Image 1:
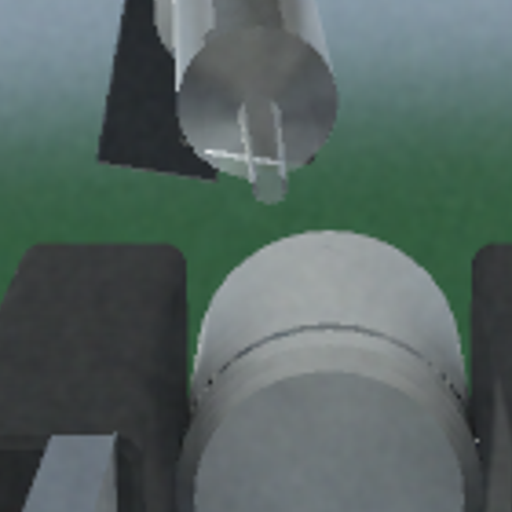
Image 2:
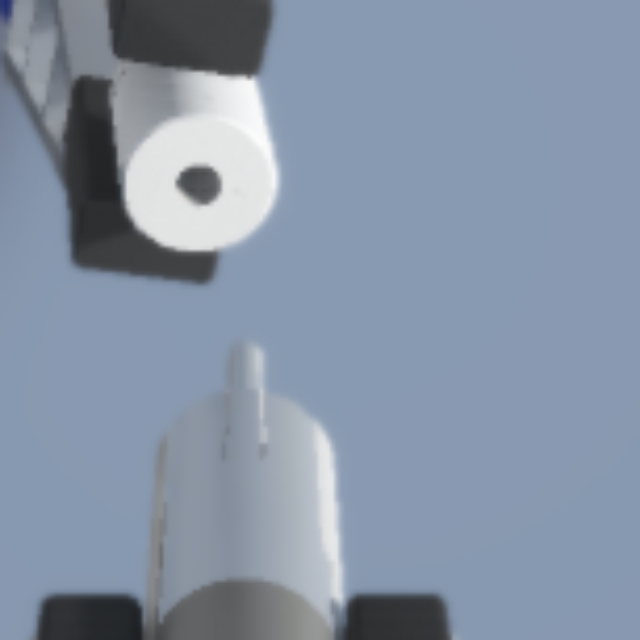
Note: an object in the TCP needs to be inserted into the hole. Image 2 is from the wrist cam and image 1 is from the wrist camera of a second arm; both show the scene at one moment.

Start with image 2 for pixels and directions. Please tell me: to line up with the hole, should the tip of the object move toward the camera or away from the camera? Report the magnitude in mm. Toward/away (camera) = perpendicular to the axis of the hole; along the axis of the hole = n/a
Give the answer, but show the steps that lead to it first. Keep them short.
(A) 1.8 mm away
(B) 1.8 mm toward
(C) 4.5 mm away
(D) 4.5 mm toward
Image 2: tip at [244, 354], hole at [198, 185]
Image 1: tip at [269, 187], hole at [329, 355]
Let g be the gap along the axis, d the offset away from image 2's camera, and s the offset to the right in image 2
s ≈ 1.6 mm
In image 2 it looks 15.6 mm out along the axis: 0.46 g + 0.89 d - 0.01 s = 15.6
In image 1 it looks -4.8 mm across the axis (right is positive): 0.94 d - 0.34 s = -4.8
Solving: g = 42.7 mm, d = -4.5 mm
Final answer: C

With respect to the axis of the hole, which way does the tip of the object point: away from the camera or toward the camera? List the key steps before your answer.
If it were straight, the object would be seen about 32° from end-on
It's seen about 26° from end-on
Its back end leans 32 - 26 = 6° toward the camera, so its tip points away from the camera
Final answer: Away

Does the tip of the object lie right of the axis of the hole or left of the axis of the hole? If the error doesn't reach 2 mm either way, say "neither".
neither

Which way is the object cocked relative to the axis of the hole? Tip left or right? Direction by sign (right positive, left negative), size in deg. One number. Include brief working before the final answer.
Tip at [244, 354]
30 mm back along its center line: [244, 522]
If it were straight, that would be at [280, 552]
The difference has a component of 30.9 px left
At about 12.82 px/mm, that's 30.9 / 12.82 = 2.4 mm
Its back end leans asin(2.4 / 30) = 5° that way, so its tip points right
Final answer: 5
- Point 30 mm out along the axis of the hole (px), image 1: [329, 229]
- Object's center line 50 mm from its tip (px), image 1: [244, 12]
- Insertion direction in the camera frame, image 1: [0.00, 0.22, -0.98]
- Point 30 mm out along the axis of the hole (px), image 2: [223, 329]
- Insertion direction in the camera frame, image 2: [-0.13, -0.46, 0.88]
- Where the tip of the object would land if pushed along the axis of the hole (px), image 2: [206, 145]
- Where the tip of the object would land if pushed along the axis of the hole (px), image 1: [253, 354]

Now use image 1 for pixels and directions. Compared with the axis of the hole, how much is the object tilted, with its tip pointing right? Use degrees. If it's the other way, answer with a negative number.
5

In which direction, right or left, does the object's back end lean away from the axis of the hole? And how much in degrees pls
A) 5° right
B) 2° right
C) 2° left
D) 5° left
D

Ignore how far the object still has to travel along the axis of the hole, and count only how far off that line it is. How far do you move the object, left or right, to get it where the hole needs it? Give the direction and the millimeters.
4.8 mm right

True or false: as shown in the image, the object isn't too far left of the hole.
False

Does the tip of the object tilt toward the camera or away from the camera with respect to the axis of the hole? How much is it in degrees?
Away, 6°

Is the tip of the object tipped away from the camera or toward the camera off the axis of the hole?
Away
